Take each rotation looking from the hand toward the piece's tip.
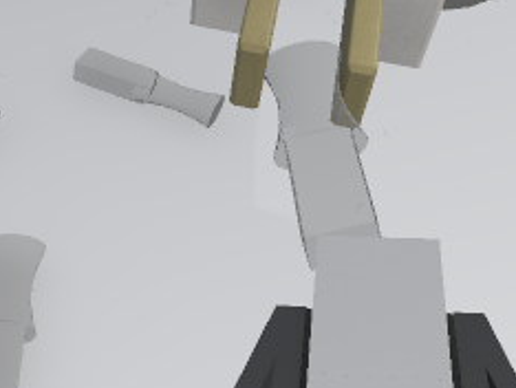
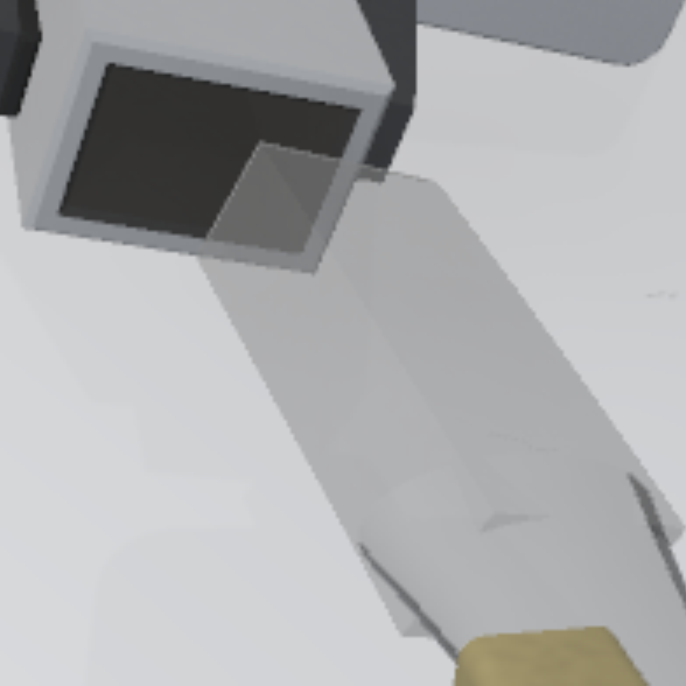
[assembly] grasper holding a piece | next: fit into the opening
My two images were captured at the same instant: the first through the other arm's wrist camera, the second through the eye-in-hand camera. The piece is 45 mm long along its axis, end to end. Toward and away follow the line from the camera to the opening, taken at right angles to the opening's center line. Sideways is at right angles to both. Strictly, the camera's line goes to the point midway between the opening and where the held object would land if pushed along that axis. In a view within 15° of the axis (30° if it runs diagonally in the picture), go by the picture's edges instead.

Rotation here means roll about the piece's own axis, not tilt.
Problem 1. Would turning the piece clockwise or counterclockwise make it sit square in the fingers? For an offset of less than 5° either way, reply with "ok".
Counterclockwise
